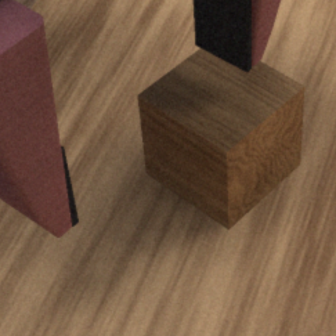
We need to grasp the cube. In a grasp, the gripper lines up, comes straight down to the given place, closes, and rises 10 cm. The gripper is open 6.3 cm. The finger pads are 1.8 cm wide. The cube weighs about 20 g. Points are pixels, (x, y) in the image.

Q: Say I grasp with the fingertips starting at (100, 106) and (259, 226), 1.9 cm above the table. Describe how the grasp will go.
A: It's held firmly, and lifts cleanly.
